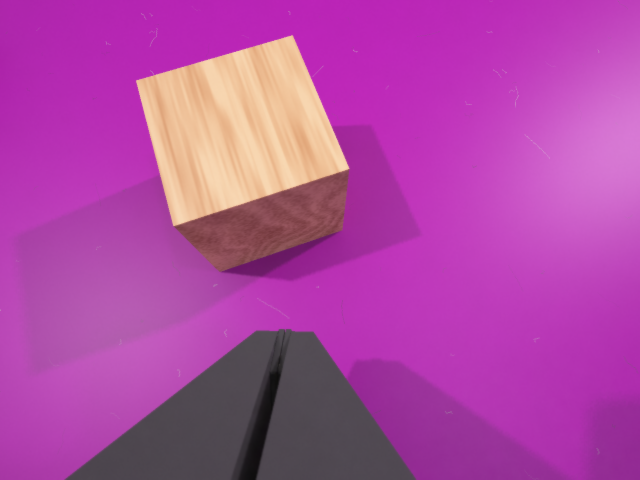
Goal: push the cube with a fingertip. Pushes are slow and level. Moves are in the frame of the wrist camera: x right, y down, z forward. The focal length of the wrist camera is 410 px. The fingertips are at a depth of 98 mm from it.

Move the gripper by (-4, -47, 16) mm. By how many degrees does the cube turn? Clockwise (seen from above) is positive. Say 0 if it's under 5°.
-6

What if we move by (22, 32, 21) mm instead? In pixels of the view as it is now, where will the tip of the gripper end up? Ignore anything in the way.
(368, 440)

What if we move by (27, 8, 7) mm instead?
(393, 373)
